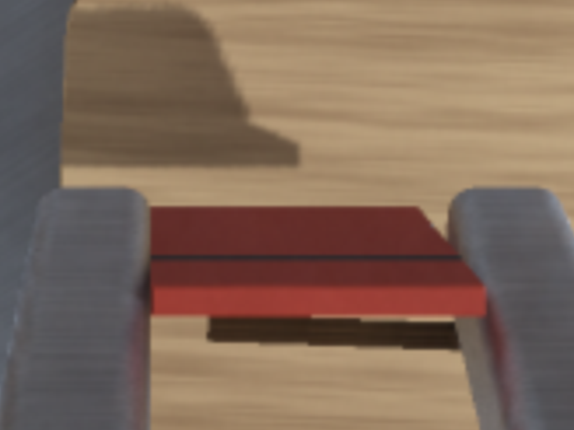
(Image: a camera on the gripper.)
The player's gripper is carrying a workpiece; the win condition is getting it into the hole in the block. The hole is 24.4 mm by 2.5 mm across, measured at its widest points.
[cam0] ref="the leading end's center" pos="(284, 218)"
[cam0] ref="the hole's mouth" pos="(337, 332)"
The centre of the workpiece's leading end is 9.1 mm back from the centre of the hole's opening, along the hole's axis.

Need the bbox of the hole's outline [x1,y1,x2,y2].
[207, 313, 467, 351]

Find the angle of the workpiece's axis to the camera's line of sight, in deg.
11

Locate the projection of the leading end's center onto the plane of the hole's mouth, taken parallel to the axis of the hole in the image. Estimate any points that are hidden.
(277, 200)

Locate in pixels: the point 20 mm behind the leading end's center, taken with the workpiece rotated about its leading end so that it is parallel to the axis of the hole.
(303, 265)

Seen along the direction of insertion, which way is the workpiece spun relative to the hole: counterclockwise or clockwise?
It's spun counterclockwise.

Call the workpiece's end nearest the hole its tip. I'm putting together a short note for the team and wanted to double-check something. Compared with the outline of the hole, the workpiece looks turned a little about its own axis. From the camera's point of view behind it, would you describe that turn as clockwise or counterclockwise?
Counterclockwise

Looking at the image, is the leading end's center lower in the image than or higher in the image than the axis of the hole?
Higher

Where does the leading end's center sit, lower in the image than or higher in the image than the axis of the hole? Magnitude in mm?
12 mm higher

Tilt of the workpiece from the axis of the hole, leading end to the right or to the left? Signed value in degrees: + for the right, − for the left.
0
